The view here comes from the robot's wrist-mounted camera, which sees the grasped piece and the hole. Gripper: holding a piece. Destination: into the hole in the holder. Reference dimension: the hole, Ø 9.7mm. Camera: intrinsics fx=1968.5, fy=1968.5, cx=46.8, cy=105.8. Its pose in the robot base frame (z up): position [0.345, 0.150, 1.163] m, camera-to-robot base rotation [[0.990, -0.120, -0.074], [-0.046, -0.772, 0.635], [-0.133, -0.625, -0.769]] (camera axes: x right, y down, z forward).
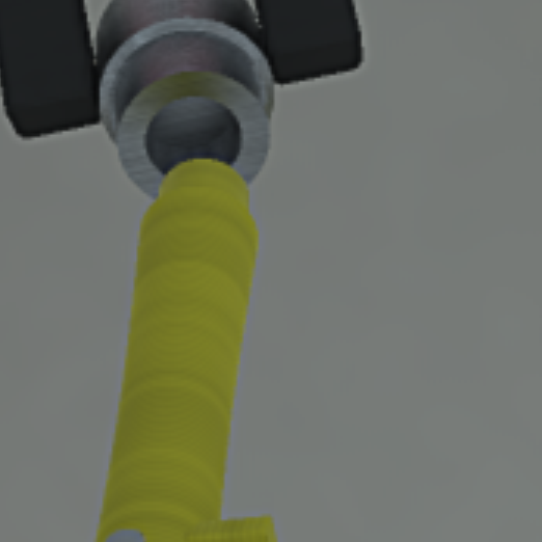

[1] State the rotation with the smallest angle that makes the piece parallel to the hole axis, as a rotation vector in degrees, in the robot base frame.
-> [0, 4, 8]
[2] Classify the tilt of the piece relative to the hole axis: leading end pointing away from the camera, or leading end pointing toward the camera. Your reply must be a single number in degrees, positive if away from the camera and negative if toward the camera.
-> 0
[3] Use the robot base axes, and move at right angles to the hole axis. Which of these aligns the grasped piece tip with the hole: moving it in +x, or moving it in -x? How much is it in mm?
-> 0.1 mm -x
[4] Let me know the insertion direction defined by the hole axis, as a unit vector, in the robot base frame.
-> [-0.02, 0.91, -0.41]
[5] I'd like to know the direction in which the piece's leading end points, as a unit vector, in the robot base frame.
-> [0.13, 0.90, -0.41]
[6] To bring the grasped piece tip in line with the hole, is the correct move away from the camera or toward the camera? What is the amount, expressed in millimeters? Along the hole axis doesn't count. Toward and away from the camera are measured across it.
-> 0.1 mm toward
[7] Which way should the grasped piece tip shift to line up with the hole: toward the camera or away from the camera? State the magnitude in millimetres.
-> 0.1 mm toward
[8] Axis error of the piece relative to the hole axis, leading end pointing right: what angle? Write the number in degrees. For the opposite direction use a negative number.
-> 9
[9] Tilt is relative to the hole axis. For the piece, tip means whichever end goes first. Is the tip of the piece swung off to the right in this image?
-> Yes.
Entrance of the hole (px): [193, 140]
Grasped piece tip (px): [204, 196]
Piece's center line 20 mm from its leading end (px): [188, 313]
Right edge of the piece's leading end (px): [247, 192]
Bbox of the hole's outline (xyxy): [145, 96, 242, 182]
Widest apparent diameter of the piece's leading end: 86 px
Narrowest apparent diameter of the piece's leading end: 74 px
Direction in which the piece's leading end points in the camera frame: [0.14, -0.46, 0.88]
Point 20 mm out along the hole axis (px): [210, 241]
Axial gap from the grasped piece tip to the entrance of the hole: 11.5 mm
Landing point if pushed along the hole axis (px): [195, 141]
